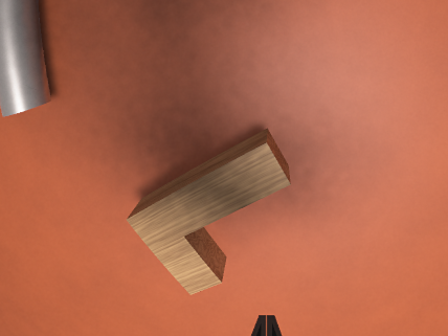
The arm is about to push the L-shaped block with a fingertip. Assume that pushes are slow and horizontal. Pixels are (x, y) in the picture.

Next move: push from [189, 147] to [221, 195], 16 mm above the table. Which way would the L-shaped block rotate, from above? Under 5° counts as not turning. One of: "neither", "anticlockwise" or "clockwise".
clockwise
